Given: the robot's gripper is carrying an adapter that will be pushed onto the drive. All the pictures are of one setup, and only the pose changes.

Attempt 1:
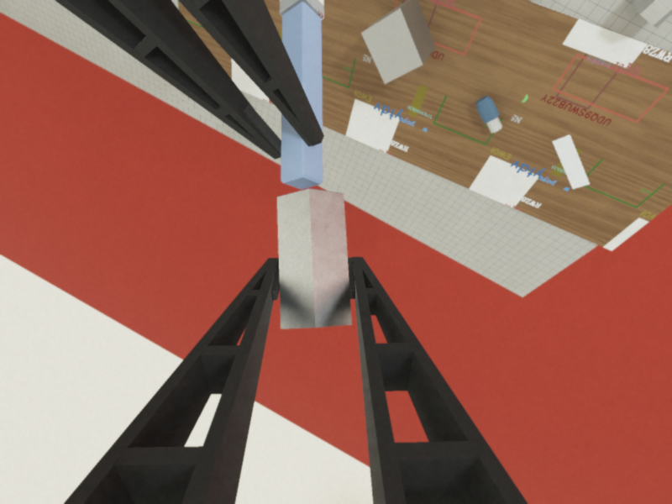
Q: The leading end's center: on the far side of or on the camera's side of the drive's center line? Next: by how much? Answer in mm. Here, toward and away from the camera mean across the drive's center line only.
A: 0 mm

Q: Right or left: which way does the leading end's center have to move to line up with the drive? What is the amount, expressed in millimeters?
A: 4 mm left

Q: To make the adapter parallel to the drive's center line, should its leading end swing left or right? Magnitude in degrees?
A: 2° right

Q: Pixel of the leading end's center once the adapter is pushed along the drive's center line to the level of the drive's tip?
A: (311, 183)

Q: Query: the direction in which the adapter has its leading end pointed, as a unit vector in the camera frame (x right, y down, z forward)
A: [-0.06, -0.98, 0.18]

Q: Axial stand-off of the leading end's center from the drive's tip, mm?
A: 7 mm

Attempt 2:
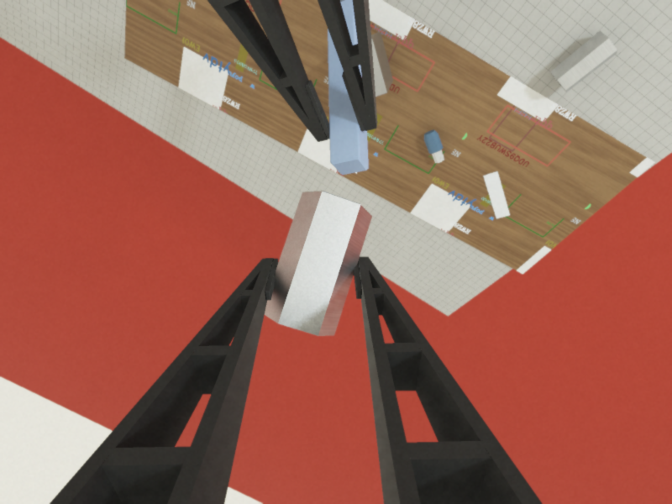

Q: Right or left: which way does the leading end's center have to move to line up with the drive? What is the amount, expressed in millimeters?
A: 5 mm right

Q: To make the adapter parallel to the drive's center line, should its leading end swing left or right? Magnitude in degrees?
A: 19° left

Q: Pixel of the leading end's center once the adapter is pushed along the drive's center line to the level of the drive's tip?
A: (337, 167)

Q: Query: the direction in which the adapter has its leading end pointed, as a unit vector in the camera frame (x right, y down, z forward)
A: [0.31, -0.95, 0.08]

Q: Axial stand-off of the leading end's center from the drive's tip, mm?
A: 16 mm

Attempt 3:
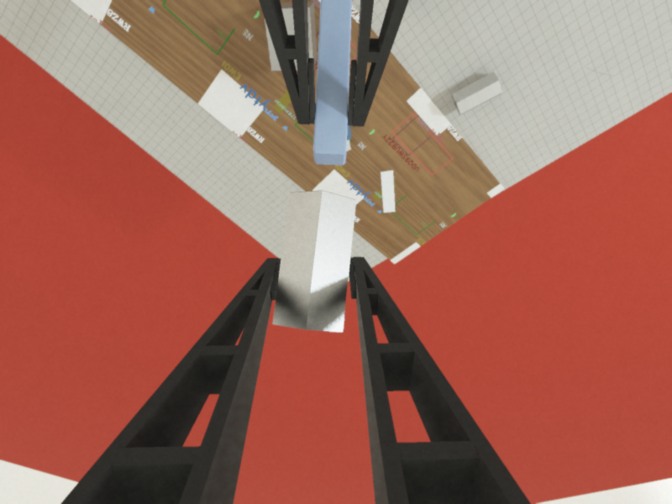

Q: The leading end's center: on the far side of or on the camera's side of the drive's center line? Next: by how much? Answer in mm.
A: 5 mm to the far side

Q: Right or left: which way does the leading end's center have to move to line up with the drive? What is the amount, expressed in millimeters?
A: 2 mm right

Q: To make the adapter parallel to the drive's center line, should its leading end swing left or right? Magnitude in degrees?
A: 4° left

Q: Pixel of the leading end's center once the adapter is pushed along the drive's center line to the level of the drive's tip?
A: (325, 164)

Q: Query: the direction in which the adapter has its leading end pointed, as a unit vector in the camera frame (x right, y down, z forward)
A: [0.11, -0.98, 0.14]

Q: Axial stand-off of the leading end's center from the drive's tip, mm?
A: 16 mm

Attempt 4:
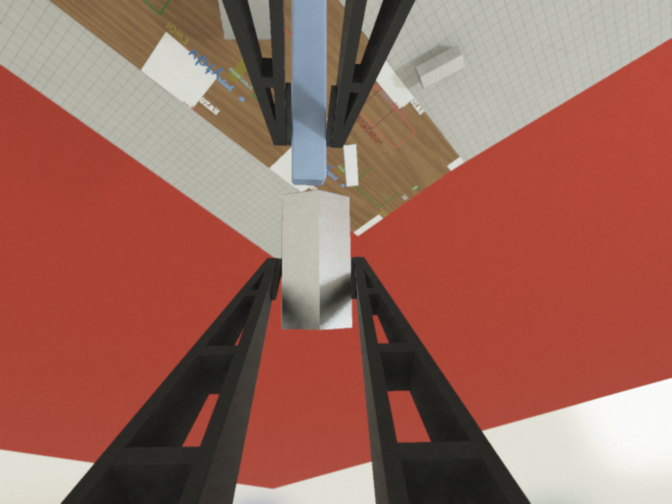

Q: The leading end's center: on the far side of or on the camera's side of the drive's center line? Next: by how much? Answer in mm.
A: 8 mm to the far side

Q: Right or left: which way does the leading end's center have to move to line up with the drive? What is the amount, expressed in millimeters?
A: 2 mm left

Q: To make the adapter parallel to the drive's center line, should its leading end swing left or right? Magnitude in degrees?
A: 0°

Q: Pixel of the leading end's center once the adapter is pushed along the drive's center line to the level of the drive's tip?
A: (314, 186)

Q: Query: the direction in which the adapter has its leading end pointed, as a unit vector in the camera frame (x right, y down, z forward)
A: [-0.01, -0.99, 0.14]

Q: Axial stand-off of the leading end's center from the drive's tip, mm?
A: 6 mm

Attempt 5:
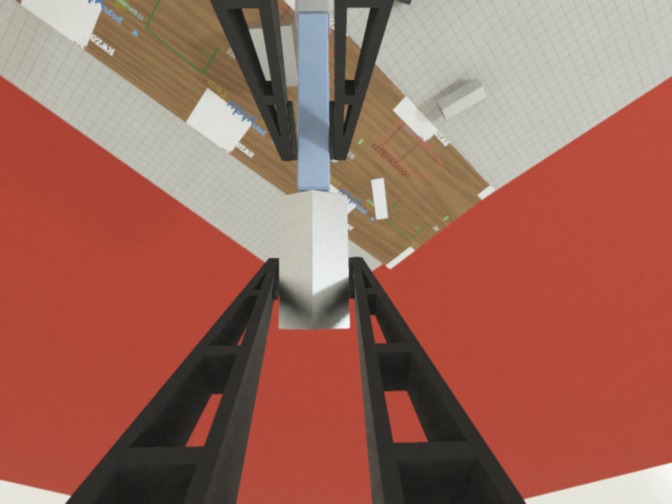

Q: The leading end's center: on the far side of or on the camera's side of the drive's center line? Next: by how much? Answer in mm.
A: 0 mm

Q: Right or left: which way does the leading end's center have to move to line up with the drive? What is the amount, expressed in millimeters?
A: 0 mm

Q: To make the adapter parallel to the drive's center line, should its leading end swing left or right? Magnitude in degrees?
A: 0°

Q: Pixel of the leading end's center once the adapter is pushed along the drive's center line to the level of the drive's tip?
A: (314, 193)

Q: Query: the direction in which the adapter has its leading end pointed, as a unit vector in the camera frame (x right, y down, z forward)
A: [-0.01, -0.99, 0.14]

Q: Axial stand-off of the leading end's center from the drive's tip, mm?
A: 3 mm

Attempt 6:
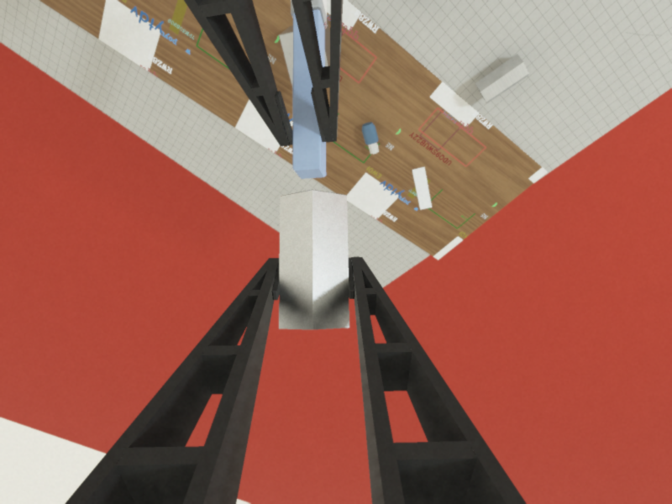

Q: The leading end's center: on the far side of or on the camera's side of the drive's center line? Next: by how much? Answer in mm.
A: 13 mm to the camera's side

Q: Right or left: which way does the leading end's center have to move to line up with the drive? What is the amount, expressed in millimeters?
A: 2 mm left

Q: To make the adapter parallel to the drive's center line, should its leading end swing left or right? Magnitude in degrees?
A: 0°

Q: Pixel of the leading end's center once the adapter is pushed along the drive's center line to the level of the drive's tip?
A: (314, 162)

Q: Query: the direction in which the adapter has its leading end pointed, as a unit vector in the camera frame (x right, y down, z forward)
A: [-0.01, -0.99, 0.14]

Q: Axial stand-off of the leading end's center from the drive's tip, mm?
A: 16 mm

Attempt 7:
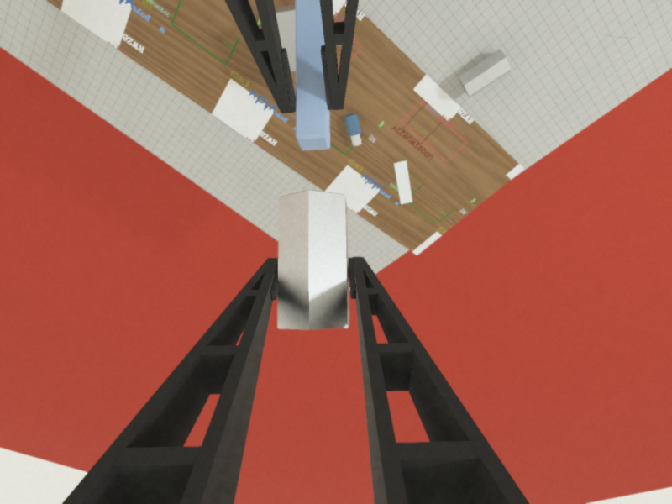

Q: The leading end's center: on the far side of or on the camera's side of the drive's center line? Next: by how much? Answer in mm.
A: 0 mm

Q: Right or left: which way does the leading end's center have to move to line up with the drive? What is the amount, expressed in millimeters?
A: 0 mm

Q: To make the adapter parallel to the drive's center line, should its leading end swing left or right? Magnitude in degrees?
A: 0°

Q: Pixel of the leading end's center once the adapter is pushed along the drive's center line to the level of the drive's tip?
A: (313, 144)

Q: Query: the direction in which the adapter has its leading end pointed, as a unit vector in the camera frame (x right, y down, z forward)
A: [-0.01, -0.99, 0.14]

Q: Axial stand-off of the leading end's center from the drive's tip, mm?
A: 24 mm

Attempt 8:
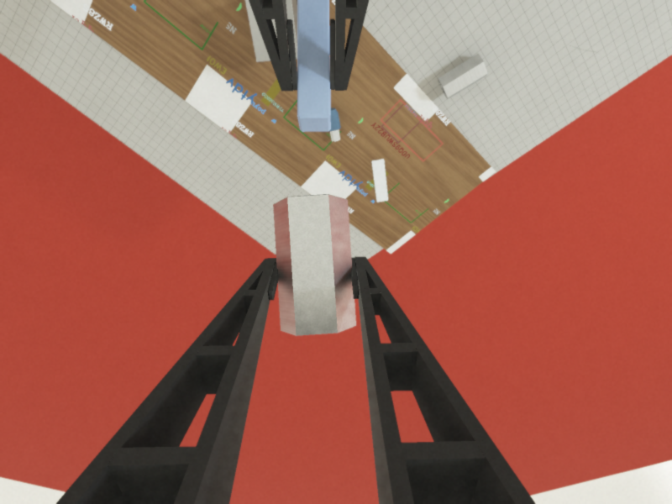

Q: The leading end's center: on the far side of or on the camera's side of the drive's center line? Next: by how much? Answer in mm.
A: 5 mm to the far side

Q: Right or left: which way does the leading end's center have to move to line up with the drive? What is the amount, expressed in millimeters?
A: 2 mm right

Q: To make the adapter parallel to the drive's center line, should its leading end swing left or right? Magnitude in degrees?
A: 3° right

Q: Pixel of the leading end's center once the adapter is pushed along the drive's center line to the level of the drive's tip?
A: (310, 130)

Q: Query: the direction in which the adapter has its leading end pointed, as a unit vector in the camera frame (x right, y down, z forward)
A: [-0.07, -1.00, 0.04]

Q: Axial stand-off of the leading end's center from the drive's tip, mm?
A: 30 mm
